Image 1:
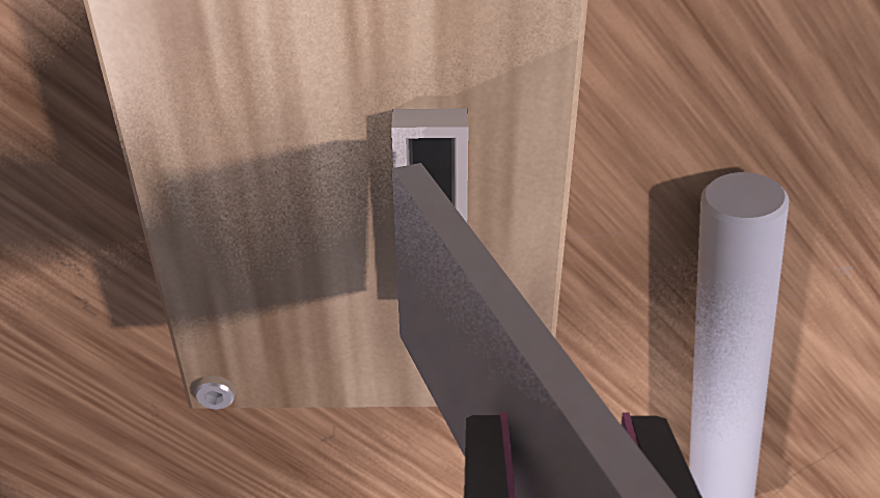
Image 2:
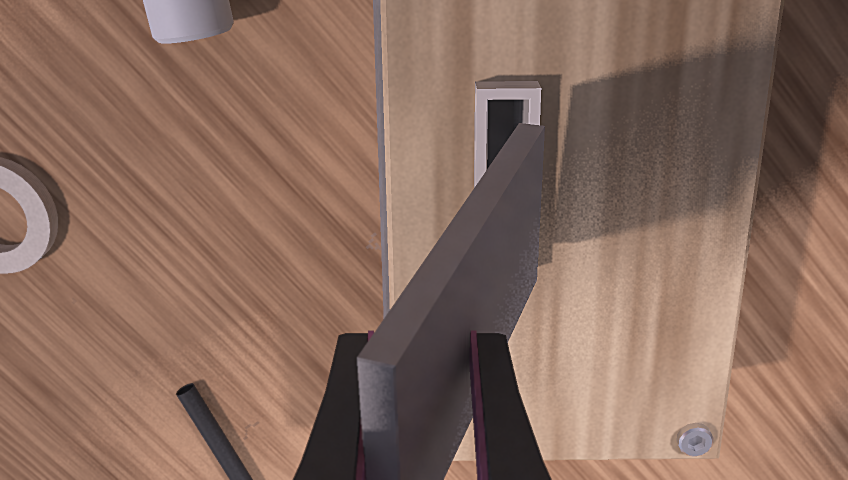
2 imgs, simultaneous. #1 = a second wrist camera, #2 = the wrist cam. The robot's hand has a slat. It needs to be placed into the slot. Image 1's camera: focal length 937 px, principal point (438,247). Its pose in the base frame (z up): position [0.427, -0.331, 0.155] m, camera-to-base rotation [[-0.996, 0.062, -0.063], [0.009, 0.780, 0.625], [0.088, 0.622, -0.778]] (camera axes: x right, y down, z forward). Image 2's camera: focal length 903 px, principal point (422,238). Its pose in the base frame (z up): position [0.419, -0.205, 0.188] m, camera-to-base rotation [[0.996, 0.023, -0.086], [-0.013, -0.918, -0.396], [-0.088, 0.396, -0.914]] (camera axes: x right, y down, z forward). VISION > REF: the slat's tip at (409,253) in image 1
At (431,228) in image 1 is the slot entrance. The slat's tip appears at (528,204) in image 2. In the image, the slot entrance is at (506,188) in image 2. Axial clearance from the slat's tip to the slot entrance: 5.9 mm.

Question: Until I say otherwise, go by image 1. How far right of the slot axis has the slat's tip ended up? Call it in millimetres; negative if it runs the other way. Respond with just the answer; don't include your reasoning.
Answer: -2.9
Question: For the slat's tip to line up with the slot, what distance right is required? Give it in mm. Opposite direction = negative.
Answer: +2.9
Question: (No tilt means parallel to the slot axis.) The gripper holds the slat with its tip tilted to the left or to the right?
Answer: The tip is tilted to the left.
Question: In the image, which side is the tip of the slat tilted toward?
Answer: Left
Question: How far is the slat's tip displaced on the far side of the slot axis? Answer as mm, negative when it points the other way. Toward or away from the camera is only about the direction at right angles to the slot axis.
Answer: -0.3
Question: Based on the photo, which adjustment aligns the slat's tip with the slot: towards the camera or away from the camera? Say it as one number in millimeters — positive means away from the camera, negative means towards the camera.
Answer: +0.3
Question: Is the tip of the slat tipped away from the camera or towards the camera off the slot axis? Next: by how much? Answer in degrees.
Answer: 7° away
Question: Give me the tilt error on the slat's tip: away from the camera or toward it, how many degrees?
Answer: Away from the camera, 7°
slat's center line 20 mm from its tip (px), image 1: (465,342)
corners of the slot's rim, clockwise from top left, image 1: (405,139), (454,138), (454,305), (411,305)
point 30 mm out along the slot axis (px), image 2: (526,270)
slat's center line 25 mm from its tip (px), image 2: (481,289)
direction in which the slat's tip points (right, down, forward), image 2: [0.34, -0.47, 0.81]
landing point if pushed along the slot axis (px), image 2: (524,190)
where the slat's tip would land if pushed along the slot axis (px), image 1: (410,226)
